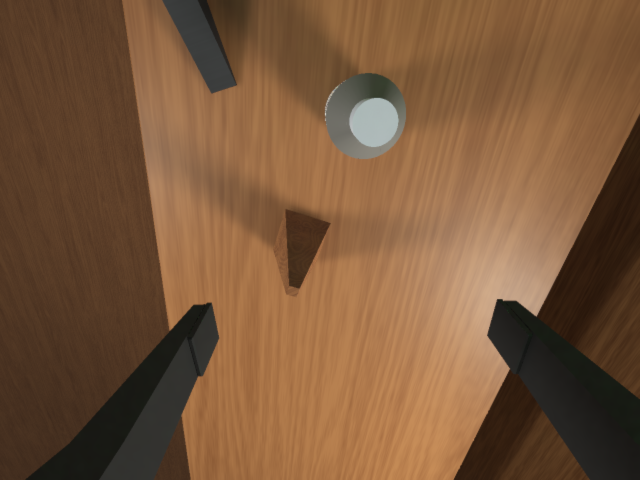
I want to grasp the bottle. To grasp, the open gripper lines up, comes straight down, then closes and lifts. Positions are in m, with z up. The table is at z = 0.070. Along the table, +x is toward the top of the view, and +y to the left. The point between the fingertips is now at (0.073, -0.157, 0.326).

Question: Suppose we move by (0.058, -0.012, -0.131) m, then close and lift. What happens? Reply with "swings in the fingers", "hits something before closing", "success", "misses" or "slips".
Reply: success

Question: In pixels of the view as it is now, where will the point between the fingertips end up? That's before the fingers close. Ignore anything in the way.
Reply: (357, 126)

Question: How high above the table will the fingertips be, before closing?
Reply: 0.124 m

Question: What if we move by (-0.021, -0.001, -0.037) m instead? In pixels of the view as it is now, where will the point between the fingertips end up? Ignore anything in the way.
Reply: (346, 303)

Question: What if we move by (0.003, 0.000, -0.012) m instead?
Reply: (350, 293)

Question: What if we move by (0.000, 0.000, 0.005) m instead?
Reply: (353, 328)

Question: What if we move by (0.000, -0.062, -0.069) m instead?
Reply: (447, 241)
